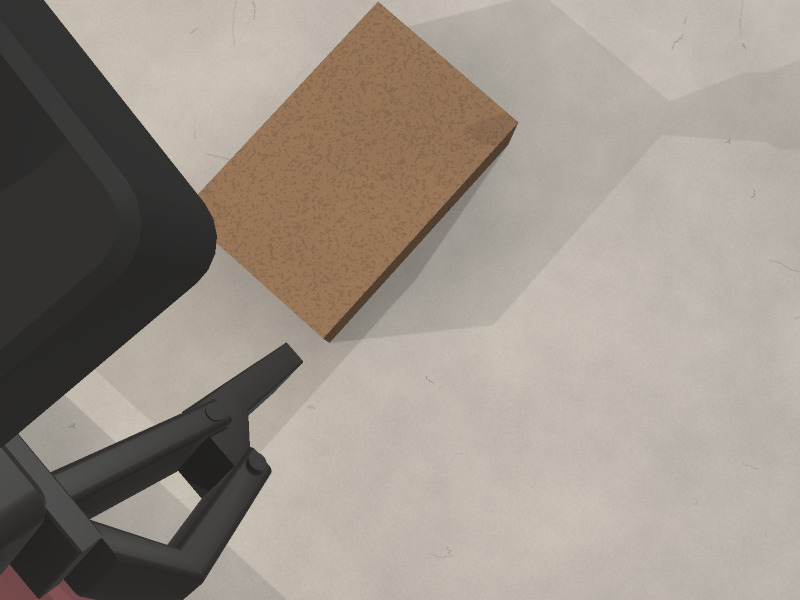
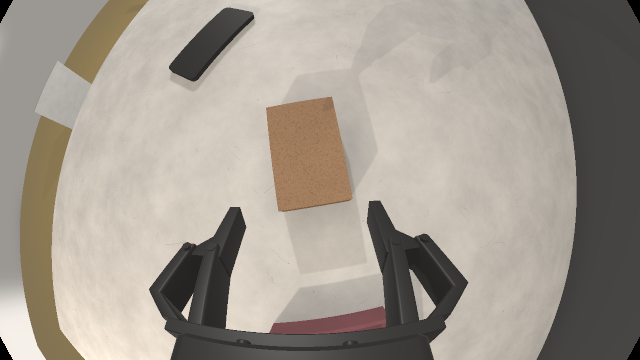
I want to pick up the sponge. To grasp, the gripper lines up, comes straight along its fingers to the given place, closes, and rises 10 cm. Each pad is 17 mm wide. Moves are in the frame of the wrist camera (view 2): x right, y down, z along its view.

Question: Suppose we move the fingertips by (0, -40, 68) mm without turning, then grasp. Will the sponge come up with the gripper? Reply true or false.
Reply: true

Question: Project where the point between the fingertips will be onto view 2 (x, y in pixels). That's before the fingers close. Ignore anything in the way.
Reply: (309, 159)

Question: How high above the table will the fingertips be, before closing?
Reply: 24 mm

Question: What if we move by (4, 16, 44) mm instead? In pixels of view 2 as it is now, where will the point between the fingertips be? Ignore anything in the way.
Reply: (313, 226)

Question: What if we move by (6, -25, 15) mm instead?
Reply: (314, 174)

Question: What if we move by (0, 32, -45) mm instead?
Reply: (298, 301)

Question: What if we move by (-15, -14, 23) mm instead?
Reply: (284, 190)
